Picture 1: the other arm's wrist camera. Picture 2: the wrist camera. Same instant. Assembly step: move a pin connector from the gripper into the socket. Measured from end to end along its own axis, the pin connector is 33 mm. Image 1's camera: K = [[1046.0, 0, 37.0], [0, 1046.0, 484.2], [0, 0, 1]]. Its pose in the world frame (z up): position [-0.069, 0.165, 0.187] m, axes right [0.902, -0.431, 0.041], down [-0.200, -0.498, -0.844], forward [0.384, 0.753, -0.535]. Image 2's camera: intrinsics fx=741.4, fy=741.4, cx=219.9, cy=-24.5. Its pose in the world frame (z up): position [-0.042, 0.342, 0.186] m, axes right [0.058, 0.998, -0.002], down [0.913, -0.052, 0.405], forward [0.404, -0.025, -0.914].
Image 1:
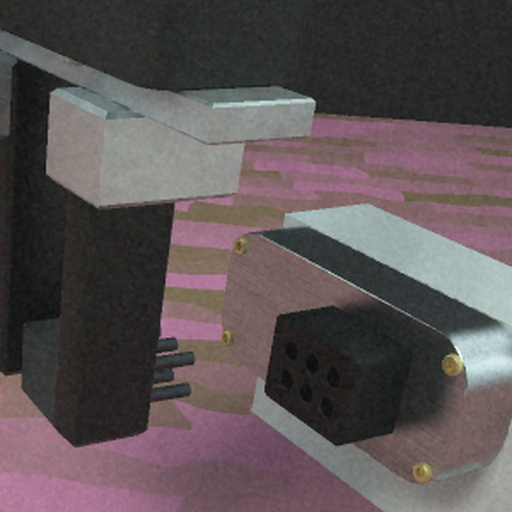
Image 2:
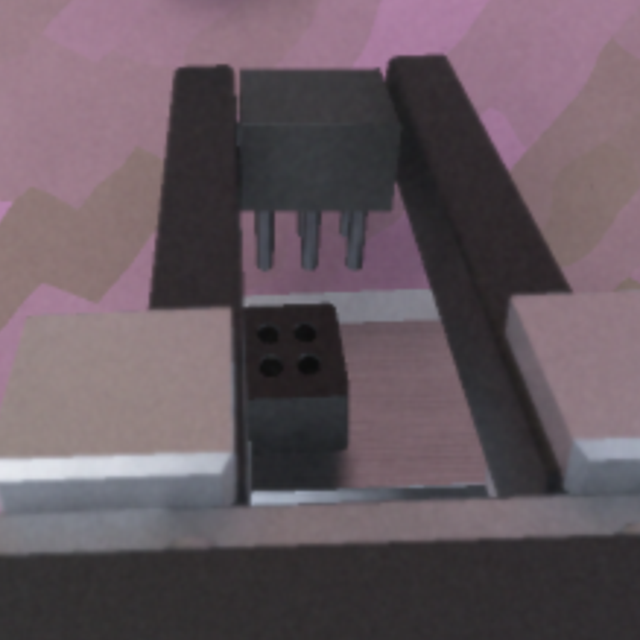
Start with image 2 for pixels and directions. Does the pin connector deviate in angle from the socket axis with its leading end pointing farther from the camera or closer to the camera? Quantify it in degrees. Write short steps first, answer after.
If it were straight, the pin connector would be seen about 46° from end-on
It's seen about 46° from end-on
Its back end leans 46 - 46 = 0°
So: 0 degrees

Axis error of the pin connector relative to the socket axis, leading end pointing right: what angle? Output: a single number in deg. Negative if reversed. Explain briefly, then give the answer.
Leading end at [306, 247]
30 mm back along its center line: [314, 110]
If it were straight, that would be at [305, 111]
The difference has a component of 9.3 px right
At about 5.99 px/mm, that's 9.3 / 5.99 = 1.6 mm
Its back end leans asin(1.6 / 30) = 3° that way, so its leading end points left
So: -3

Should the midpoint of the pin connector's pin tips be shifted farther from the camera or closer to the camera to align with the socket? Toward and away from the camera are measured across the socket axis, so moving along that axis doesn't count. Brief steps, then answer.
Image 2: leading end at [306, 247], socket at [269, 349]
Image 1: leading end at [172, 359], socket at [307, 379]
Let g be the gap along the axis, d the offset away from image 2's camera, and s the offset to the right in image 2
s ≈ 7.9 mm
In image 2 it looks 16.5 mm out along the axis: 0.63 g + 0.77 d - 0.03 s = 16.5
In image 1 it looks -10.8 mm across the axis (down is positive): 0.81 d - 0.58 s = -10.8
Solving: g = 35.9 mm, d = -7.7 mm
So: Farther
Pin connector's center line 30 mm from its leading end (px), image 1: [56, 377]
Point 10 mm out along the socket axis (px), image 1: [275, 385]
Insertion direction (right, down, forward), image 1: [0.90, -0.20, 0.38]
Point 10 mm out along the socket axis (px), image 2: [268, 314]
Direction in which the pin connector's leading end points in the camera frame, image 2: [0.01, 0.92, 0.40]
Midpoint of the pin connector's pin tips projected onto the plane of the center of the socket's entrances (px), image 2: [308, 381]
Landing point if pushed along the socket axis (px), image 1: [295, 337]
